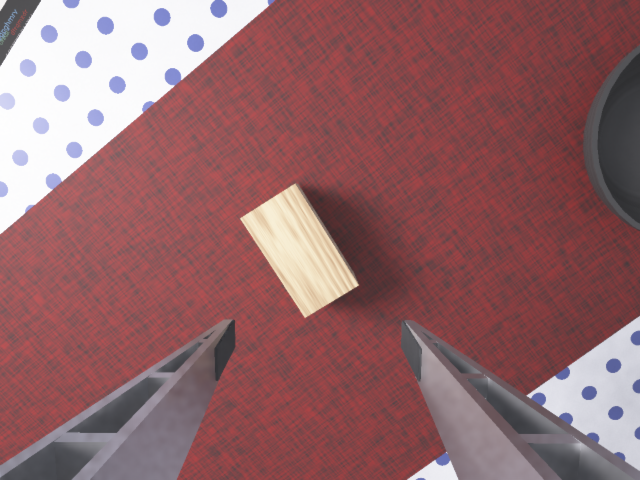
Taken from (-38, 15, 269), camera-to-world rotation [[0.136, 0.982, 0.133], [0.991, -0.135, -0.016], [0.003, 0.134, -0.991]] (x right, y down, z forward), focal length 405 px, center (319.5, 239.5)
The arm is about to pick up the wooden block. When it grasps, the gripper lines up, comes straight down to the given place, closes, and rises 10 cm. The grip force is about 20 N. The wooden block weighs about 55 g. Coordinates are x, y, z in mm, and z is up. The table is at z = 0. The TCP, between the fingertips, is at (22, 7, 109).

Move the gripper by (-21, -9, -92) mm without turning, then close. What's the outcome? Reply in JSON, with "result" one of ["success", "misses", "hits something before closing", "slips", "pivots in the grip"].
{"result": "success"}
